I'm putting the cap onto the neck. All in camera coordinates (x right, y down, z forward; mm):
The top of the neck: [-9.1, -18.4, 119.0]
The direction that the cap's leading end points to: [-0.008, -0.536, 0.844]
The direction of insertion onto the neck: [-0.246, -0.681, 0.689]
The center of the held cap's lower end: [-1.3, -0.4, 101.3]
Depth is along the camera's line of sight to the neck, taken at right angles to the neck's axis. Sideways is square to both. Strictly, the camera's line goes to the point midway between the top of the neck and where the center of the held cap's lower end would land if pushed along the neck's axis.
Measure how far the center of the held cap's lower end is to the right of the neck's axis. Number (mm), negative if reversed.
1
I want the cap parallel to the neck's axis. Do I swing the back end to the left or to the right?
right
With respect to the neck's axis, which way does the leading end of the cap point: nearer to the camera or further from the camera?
further
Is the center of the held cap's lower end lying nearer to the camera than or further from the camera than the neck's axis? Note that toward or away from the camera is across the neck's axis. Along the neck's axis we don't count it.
further
